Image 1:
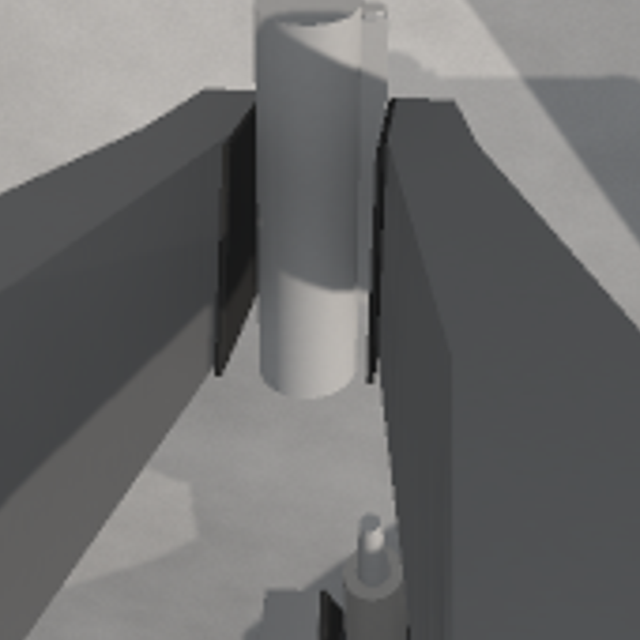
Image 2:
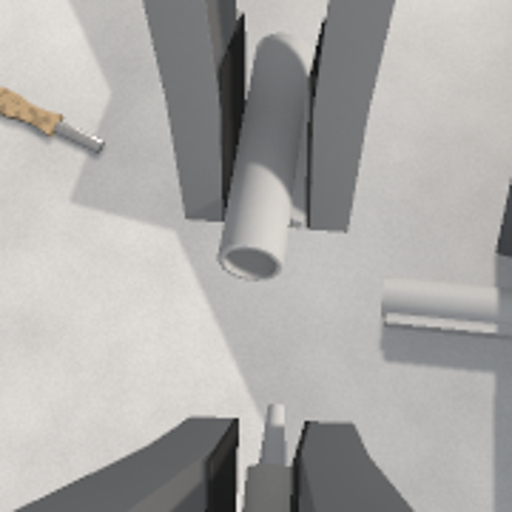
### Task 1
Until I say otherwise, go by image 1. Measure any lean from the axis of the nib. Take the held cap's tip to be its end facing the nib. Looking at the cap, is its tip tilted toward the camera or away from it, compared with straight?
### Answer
toward
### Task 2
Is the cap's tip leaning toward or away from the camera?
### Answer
It's leaning toward the camera.
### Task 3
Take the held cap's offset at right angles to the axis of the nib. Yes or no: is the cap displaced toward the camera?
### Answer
No
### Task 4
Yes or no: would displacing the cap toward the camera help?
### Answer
Yes
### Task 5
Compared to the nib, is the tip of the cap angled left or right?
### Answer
Left.
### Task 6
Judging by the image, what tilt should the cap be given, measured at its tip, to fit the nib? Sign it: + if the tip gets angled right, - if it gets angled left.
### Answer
4°
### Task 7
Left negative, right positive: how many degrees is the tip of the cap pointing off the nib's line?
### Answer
-4°
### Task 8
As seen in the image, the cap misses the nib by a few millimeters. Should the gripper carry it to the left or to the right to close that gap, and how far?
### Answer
To the right, 5.0 mm
